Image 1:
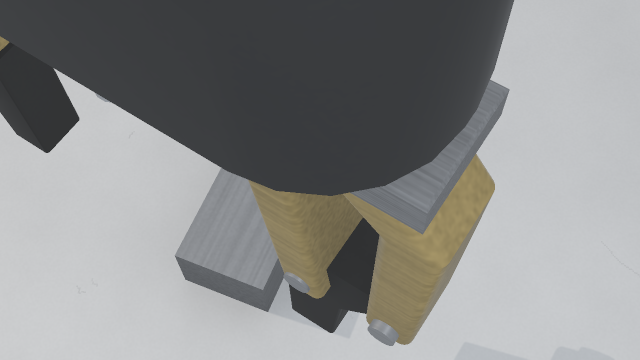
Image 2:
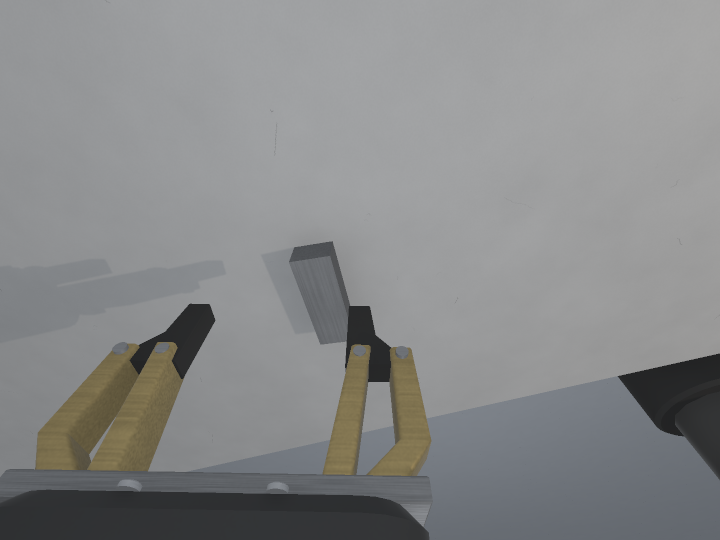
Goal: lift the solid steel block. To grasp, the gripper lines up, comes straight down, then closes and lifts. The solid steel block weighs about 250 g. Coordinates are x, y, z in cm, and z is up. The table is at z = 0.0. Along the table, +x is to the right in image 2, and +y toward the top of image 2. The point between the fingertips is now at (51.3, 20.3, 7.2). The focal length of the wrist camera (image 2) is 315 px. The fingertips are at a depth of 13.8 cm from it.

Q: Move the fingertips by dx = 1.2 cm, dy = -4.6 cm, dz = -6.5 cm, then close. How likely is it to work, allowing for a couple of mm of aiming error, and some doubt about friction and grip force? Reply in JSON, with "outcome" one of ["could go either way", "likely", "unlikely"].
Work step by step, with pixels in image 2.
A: Open fingertips: (284, 298) and (371, 299)
Their height above the table: 0.7 cm
Way in: clear.
The fingers overlap it by 1.0 cm from their tips.
Width at the pads: 2.6 cm
Once gripped, the pads press on it about 10° from head-on.
Weight: about 250 g
Center of mass: (326, 296), 0.4 cm horizontally from the middle of where it's gripped
The pads can hold that.
Answer: {"outcome": "likely"}

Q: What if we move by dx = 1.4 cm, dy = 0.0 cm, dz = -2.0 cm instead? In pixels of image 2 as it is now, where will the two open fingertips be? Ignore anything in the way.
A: (258, 284) and (380, 286)

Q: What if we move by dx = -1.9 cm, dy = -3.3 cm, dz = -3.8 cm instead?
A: (221, 309) and (321, 310)
